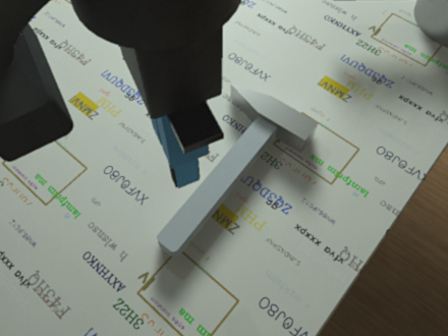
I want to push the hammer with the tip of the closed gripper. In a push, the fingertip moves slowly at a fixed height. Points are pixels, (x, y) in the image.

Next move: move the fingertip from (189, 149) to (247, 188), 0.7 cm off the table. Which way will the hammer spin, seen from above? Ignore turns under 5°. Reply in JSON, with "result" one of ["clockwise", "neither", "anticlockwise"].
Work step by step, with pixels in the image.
In the image, it goes mostly right.
The center of mass is at (271, 124).
The push's line passes below the center of mass.
Pushing right, below the center of mass, turns it counterclockwise.
Answer: {"result": "anticlockwise"}
